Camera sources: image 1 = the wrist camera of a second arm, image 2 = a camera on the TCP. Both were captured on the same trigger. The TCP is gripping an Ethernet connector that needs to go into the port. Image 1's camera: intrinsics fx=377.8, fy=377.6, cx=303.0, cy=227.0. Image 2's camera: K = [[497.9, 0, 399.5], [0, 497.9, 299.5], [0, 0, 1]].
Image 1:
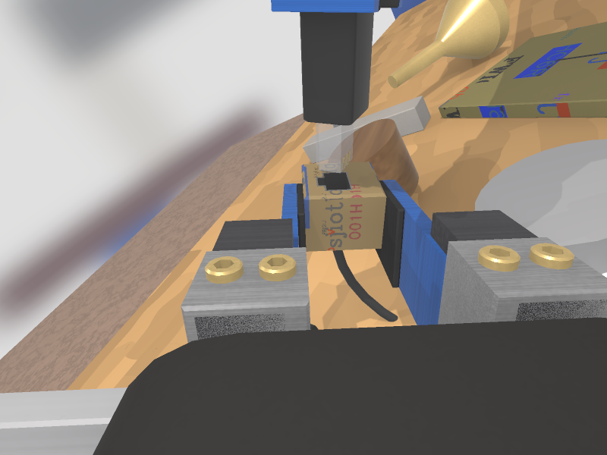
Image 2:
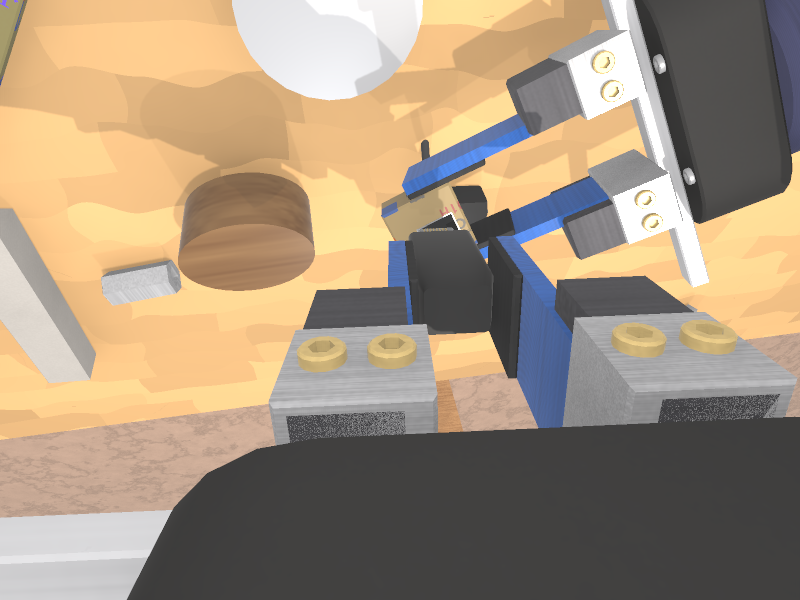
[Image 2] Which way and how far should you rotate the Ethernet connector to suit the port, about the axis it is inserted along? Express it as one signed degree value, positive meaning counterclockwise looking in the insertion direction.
+25°
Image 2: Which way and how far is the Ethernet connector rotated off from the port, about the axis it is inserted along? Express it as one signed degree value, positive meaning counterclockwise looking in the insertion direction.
-25°
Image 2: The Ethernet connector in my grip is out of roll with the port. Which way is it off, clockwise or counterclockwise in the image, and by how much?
Clockwise, by 25°.
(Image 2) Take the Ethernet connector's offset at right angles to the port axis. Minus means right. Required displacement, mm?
-2 mm
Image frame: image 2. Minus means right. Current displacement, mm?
2 mm
